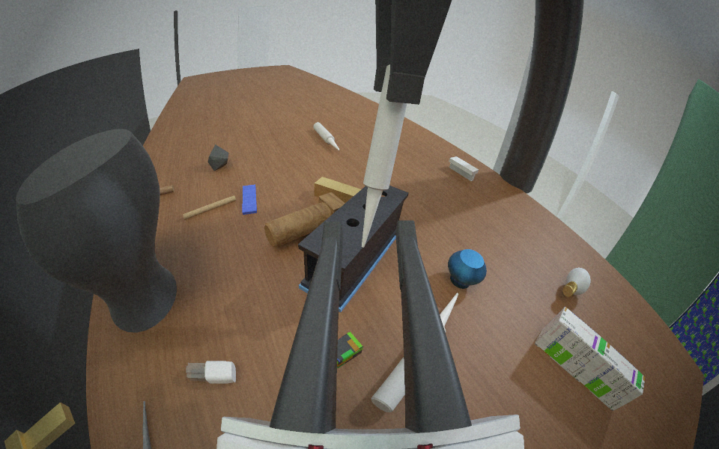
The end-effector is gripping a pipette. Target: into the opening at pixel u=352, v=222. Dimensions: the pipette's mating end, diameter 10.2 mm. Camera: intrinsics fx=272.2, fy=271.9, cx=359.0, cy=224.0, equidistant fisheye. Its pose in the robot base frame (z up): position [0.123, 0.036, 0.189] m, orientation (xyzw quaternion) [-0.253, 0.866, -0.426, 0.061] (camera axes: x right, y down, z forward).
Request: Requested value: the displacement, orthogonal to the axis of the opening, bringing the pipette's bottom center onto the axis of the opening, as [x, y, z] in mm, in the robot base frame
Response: [22.7, -25.5, 0.0]
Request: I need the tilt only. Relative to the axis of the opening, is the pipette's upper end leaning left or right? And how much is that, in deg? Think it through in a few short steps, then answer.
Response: Bottom at (362, 246)
50 mm back along its center line: (377, 176)
If it were straight, that would be at (372, 185)
The difference has a component of 4.6 px right
At about 1.64 px/mm, that's 4.6 / 1.64 = 2.8 mm
Its upper end leans asin(2.8 / 50) = 3° that way, so its bottom points left
Answer: right, 3 degrees
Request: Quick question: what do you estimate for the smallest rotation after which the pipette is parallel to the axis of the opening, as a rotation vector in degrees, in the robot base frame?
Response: [-18, -4, 0]
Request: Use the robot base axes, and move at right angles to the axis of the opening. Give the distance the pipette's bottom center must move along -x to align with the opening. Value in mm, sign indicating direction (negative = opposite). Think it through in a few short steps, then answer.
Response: Move right ≈ -10.0 mm, along [-0.91, -0.42, 0.00]
Move to the far side ≈ 32.7 mm, along [0.42, -0.91, 0.00]
x: -10.0 × -0.91 + 32.7 × 0.42 = 22.8 mm
Answer: -22.8
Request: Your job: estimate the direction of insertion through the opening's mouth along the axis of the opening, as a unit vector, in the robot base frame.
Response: [0.00, 0.00, -1.00]
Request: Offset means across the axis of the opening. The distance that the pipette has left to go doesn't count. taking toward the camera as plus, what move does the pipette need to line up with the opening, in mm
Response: -32.7 mm
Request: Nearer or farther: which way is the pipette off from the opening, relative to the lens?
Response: Nearer
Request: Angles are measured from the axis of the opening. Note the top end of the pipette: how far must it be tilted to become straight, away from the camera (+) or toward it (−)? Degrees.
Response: -18°
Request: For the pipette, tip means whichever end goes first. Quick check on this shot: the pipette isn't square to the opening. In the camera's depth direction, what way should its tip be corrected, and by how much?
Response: Away from the camera, 18°
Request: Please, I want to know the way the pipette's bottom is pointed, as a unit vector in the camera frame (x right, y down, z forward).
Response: [-0.19, 0.91, 0.36]
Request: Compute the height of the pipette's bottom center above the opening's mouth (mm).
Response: 6.3 mm
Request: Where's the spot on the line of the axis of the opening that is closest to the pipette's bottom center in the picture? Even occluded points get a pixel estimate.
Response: (353, 216)
